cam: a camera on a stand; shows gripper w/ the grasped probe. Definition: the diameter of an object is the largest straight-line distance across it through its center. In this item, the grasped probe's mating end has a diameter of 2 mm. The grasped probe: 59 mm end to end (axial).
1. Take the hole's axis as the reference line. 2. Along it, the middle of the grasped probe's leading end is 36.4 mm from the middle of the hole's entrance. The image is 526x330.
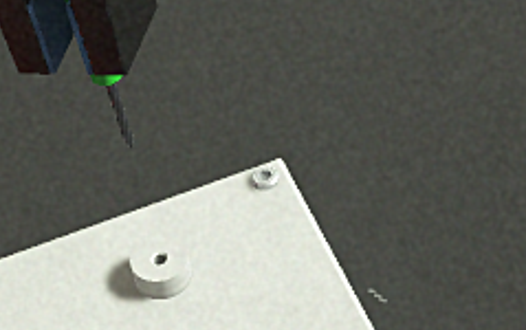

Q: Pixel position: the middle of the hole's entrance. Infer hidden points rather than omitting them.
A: (159, 258)
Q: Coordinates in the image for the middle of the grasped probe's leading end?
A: (131, 148)
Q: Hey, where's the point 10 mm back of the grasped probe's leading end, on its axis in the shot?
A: (118, 109)
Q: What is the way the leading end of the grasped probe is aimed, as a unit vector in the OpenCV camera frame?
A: [0.18, 0.71, 0.68]
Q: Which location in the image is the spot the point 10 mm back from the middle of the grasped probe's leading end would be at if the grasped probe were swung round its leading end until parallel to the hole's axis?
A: (123, 112)
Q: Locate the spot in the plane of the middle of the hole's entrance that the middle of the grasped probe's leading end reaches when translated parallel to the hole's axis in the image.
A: (158, 268)
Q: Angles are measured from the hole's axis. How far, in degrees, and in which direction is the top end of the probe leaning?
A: 4° to the left
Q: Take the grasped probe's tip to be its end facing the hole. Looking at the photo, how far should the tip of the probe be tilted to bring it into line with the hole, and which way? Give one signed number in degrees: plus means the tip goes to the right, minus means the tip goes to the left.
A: -4°
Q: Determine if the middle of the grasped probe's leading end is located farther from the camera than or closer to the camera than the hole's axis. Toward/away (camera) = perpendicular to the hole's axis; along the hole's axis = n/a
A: Closer
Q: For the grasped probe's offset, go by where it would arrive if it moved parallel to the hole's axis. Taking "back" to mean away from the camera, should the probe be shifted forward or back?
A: back
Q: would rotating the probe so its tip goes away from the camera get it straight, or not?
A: yes
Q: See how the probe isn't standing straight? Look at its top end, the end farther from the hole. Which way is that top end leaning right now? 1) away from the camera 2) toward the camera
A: 1
